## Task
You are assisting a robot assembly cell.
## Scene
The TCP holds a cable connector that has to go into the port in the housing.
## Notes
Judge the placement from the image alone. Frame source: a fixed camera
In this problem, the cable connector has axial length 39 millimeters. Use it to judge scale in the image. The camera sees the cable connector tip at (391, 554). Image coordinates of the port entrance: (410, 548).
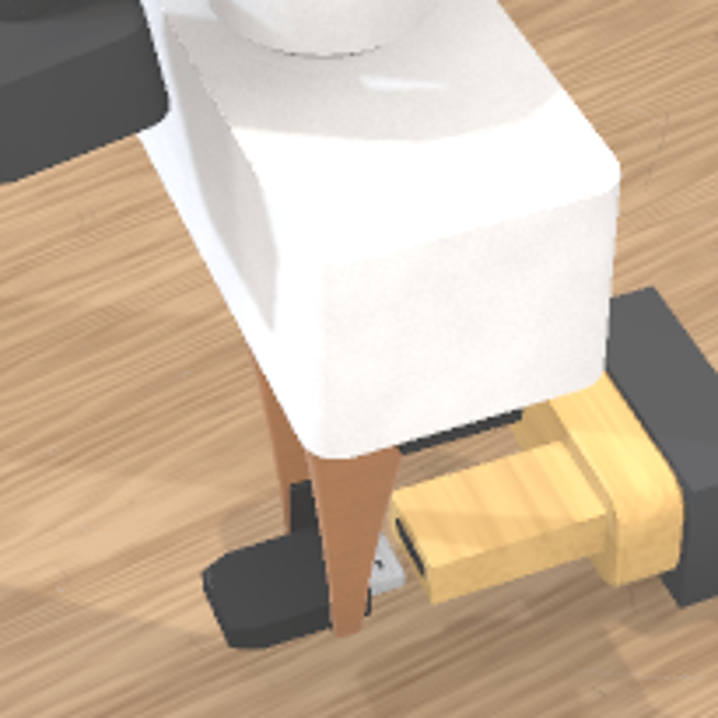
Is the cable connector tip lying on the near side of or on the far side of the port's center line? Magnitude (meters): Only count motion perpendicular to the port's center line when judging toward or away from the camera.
Can't tell exactly from this view: probably between 0.0100 m to the near side and 0.0020 m to the far side. I'd look again from closer, or from another side.
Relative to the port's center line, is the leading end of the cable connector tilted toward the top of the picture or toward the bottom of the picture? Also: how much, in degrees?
0°
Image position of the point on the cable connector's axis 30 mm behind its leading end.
(257, 596)
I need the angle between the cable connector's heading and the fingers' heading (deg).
91°
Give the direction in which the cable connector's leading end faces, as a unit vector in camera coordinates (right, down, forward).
[0.94, -0.23, 0.25]
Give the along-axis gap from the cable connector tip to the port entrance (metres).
0.0045 m
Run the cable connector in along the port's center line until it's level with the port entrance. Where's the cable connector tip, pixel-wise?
(411, 548)
